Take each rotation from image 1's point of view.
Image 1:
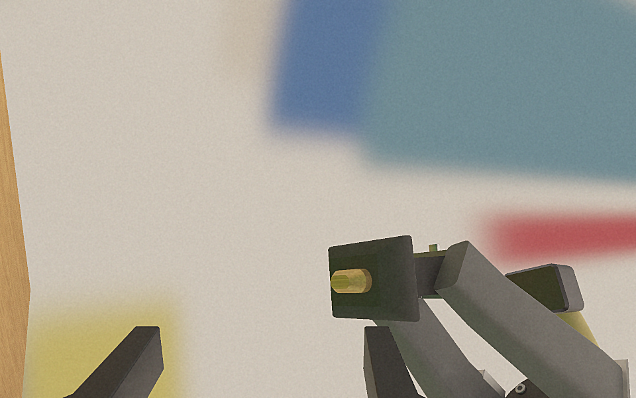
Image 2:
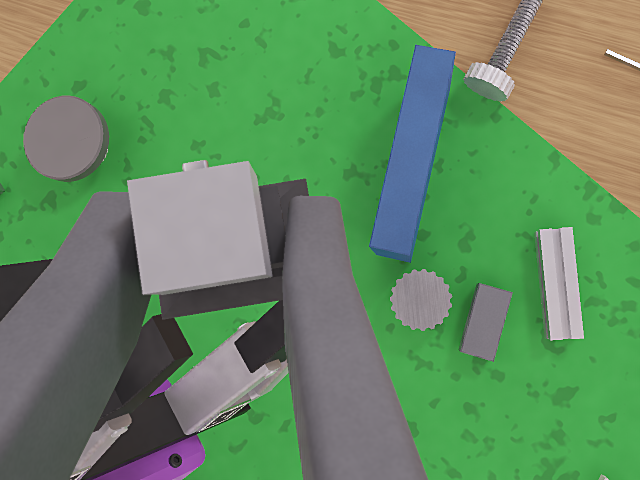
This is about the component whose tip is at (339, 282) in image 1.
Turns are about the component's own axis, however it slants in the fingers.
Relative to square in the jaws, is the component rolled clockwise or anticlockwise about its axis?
clockwise

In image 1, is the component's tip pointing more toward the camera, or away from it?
toward
